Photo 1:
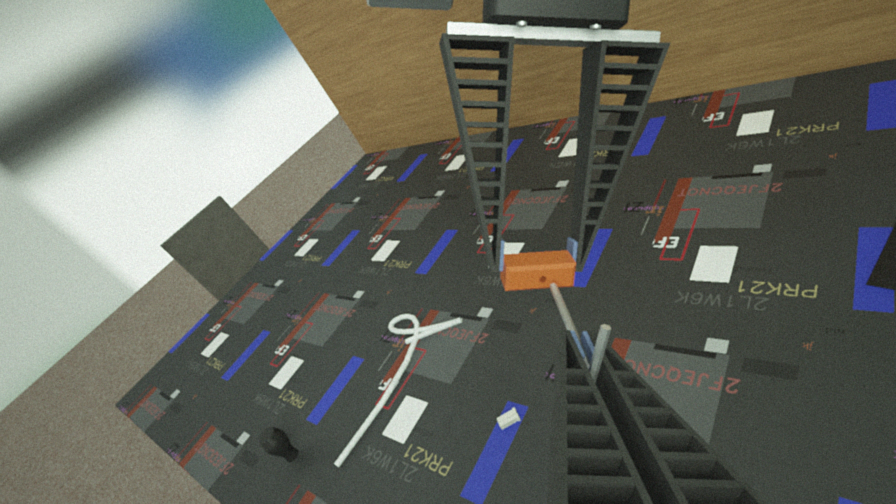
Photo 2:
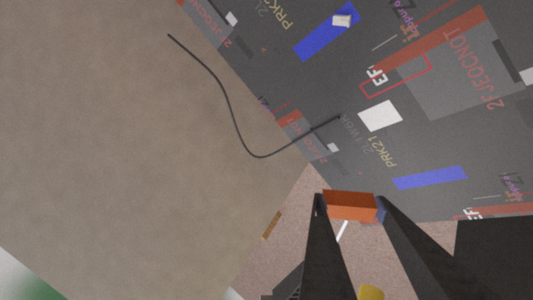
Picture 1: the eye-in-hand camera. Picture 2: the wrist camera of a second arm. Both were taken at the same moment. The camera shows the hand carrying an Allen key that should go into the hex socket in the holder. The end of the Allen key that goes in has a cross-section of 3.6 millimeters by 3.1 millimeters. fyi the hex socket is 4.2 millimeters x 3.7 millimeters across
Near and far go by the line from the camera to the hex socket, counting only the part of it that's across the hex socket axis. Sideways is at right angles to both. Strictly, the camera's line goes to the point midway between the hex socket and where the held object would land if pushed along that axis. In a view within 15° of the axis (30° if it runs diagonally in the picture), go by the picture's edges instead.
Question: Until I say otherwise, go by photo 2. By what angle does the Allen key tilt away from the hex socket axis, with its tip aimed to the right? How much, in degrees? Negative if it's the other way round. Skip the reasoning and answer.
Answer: 3
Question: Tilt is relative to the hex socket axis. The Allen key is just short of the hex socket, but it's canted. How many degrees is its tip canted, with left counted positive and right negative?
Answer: -3°
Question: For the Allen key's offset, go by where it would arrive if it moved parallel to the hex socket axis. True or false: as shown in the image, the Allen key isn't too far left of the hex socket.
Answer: True
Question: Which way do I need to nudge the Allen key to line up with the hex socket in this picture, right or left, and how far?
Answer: Left, 3.1 mm
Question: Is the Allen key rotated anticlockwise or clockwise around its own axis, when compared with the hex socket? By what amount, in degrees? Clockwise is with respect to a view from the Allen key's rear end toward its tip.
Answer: Hard to tell from this view: somewhere between 28° clockwise and 11° anticlockwise. I'd look again from closer, or from another side.
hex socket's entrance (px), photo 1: (542, 279)
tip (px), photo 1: (553, 285)
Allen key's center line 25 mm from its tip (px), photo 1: (565, 314)
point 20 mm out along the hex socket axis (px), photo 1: (553, 300)
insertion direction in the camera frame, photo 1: [-0.08, -0.44, 0.89]
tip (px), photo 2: (347, 219)
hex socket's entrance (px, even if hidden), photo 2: (344, 212)
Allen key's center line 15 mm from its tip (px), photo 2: (341, 230)
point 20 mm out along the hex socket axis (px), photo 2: (338, 228)
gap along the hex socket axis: 6.9 mm
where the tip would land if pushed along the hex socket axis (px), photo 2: (349, 213)
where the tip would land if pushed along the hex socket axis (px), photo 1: (549, 278)
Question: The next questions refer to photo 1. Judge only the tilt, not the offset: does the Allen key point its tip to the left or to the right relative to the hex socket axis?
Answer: right
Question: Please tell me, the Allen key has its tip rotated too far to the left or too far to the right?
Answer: Too far to the right.
